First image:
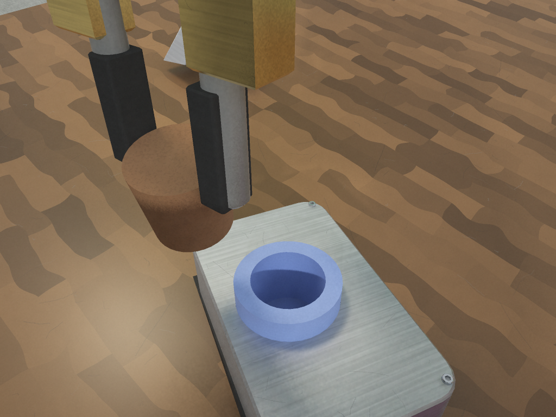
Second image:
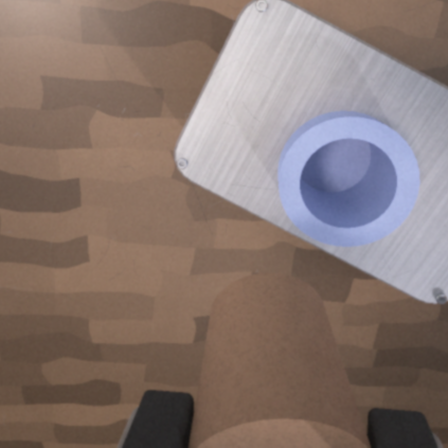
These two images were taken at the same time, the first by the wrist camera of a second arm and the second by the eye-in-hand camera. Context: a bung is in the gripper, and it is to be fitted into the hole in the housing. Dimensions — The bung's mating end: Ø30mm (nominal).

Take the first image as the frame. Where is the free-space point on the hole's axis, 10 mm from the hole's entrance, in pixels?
[287, 261]
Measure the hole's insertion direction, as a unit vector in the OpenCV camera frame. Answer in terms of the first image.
[0.01, 0.78, 0.63]
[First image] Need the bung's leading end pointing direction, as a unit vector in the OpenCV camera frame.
[0.06, 0.64, 0.76]
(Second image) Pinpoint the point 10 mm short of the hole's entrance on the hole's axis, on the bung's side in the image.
[354, 197]
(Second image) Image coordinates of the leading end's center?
[267, 316]
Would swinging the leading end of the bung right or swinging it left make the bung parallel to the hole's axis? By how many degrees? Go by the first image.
Left, 4 deg
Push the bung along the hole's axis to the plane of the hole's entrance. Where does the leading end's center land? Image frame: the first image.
[204, 282]
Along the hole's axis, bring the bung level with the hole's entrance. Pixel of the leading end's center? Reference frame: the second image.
[268, 244]
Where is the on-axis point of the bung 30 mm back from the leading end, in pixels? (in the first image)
[174, 157]
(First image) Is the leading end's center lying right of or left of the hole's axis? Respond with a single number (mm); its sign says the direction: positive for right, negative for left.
-33.5
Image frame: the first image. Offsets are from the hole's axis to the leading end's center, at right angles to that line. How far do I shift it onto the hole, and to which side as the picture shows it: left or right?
33.5 mm to the right
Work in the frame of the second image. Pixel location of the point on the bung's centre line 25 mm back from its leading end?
[277, 437]
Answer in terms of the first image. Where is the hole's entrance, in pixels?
[287, 278]
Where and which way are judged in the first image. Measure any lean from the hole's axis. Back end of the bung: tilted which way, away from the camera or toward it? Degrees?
Toward the camera, 10°
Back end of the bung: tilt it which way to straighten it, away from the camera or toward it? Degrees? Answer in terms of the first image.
Away from the camera, 10°
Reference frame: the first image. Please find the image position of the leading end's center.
[194, 219]
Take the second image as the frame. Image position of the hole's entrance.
[347, 184]
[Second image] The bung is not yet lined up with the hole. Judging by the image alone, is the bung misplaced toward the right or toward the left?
Toward the left
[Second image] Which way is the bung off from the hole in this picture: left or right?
left
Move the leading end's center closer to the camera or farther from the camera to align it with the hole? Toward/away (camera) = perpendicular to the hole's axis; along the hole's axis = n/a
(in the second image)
Closer
